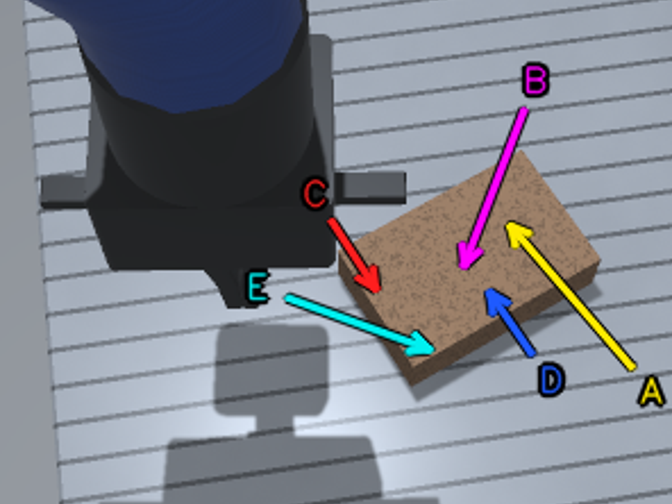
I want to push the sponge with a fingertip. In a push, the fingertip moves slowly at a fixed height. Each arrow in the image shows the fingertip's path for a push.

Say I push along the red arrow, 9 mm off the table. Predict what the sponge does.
It slides, and turns counterclockwise by about 20° (seen from above).
